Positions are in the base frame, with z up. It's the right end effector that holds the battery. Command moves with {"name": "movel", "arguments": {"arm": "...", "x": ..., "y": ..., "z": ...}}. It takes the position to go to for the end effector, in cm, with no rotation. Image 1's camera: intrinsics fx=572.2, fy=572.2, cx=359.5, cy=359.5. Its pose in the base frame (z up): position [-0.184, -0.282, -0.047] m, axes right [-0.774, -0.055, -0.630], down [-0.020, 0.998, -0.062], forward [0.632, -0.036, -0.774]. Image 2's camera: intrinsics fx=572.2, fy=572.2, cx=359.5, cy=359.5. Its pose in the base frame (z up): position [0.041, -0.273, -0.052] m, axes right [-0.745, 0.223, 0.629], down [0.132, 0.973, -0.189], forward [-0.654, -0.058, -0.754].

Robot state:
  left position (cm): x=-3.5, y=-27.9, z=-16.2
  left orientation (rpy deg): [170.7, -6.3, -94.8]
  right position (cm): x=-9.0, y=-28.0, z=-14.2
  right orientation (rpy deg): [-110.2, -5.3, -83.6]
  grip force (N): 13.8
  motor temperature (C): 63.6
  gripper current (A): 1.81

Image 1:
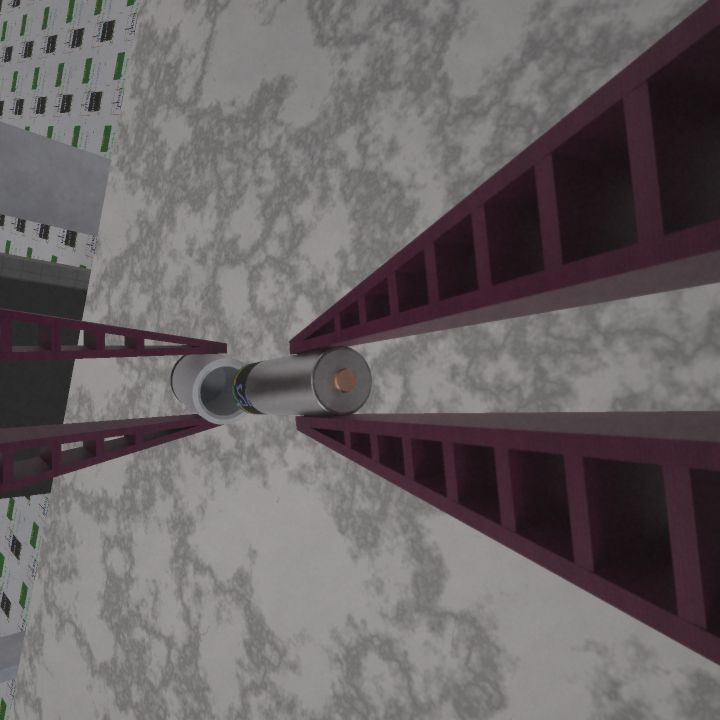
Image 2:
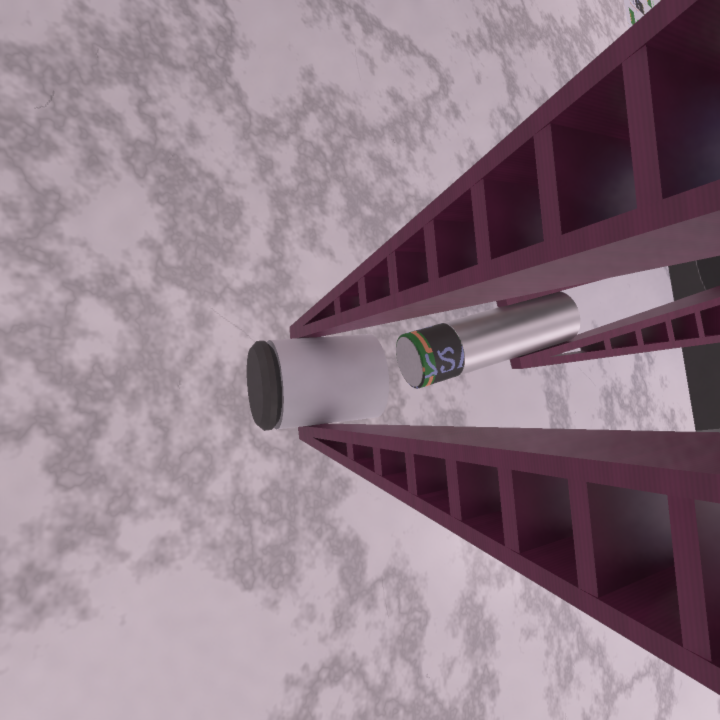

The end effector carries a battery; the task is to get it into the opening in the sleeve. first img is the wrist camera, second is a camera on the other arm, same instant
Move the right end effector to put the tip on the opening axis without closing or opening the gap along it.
{"name": "movel", "arguments": {"arm": "right", "x": -8.8, "y": -27.7, "z": -13.8}}
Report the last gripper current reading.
1.81 A
